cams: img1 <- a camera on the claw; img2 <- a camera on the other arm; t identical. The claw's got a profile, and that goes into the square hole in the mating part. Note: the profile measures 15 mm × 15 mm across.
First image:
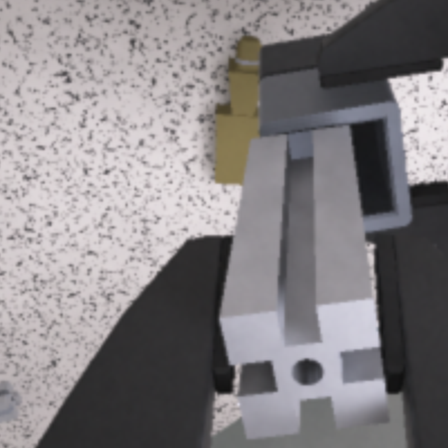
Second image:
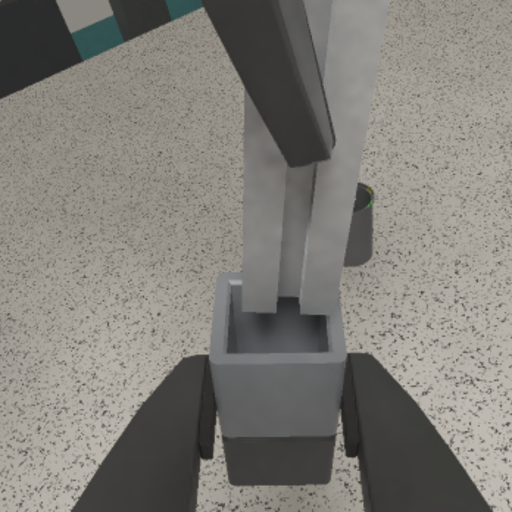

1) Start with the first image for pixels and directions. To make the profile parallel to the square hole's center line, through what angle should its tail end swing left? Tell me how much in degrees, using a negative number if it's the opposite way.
-2
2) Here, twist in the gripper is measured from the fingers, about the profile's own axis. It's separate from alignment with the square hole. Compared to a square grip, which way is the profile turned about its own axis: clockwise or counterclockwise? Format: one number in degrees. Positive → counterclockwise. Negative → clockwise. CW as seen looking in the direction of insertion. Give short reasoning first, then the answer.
Across its tip, its midline runs from (259, 184) to (355, 171)
Square in the fingers, that would run from (258, 177) to (355, 177)
So it's rolled about 8° counterclockwise
Answer: 8
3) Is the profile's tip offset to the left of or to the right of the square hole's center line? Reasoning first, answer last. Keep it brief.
Tip at (307, 177), square hole at (337, 176)
Gap along the axis ≈ 2.6 mm
Pushed straight in, it lands at (306, 170)
Its miss has a component of 30.3 px left
Scale that way ≈ 6.35 px/mm
Offset = 30.3 / 6.35 = 4.8 mm
Answer: Left
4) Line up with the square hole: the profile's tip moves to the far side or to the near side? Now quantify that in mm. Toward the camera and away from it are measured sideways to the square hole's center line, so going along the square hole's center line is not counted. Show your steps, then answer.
The first image: tip at (307, 177), square hole at (337, 176)
The second image: tip at (287, 283), square hole at (277, 314)
Let g be the gap along the axis, d the offset away from the first image's camera, and s the offset to the right in the first image
s ≈ -4.8 mm
In the first image it looks -0.6 mm out along the axis: 0.44 g + 0.9 d + 0.04 s = -0.6
In the second image it looks 5.2 mm out along the axis: 0.71 g + 0.01 d - 0.71 s = 5.2
Solving: g = 2.5 mm, d = -1.7 mm
Answer: Far side, 1.7 mm
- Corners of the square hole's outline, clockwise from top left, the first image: (277, 137), (383, 119), (394, 213), (295, 229)
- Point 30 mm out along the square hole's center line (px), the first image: (356, 277)
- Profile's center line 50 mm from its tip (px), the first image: (307, 363)
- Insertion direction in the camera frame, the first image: [-0.05, -0.50, 0.86]
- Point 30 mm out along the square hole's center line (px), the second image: (275, 148)
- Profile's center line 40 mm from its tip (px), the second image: (310, 22)
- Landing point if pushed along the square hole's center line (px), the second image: (287, 294)
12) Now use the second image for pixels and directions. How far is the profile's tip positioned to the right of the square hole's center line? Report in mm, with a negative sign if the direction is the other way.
1.8
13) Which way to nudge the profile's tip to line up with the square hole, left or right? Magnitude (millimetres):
Left, 1.8 mm
